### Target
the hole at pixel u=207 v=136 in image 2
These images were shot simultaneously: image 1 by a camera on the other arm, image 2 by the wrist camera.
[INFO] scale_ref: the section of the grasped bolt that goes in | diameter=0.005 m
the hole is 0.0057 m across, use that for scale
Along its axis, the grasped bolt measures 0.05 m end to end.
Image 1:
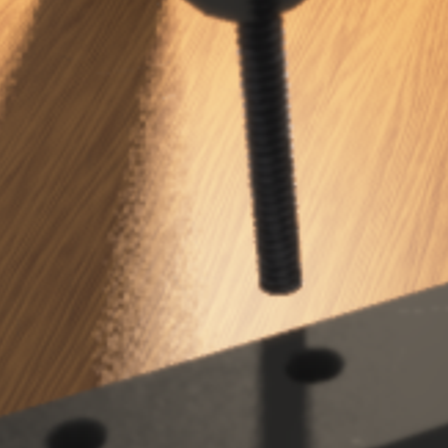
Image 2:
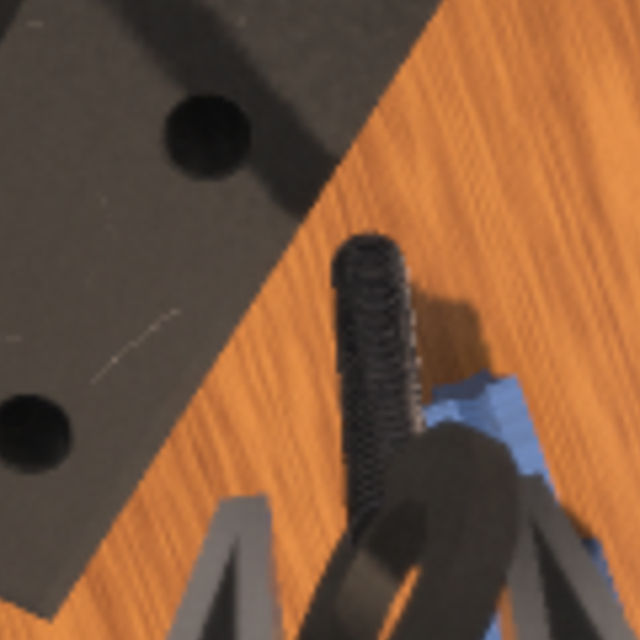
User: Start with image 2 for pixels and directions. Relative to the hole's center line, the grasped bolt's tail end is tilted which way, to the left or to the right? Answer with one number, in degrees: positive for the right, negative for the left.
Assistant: 0.0
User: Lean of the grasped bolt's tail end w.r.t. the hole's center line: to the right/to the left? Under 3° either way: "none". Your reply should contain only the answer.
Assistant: none
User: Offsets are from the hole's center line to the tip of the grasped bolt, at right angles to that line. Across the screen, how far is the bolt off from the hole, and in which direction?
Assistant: 10.2 mm to the right
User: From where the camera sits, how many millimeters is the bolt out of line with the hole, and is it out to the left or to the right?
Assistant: 10.2 mm, to the right
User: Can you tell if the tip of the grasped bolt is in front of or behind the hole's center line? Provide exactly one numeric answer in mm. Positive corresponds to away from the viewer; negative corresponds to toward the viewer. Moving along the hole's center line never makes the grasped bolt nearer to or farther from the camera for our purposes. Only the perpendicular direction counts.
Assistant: 8.7
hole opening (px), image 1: [313, 364]
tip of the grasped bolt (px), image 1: [281, 285]
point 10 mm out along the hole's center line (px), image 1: [308, 280]
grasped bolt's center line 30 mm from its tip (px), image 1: [259, 20]
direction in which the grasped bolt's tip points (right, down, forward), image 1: [0.10, 0.83, 0.55]
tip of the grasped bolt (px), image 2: [368, 264]
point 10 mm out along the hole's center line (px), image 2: [204, 201]
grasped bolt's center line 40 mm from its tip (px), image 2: [398, 602]
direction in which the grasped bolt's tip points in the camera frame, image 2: [-0.01, -0.43, 0.90]
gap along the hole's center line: 1.4 mm
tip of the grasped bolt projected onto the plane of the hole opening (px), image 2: [367, 254]
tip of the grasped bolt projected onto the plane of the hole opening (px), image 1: [281, 296]
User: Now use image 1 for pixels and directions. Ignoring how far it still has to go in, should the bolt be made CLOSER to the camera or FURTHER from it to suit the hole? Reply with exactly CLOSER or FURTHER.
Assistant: CLOSER
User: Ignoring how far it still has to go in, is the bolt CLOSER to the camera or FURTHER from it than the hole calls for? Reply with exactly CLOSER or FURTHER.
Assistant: FURTHER
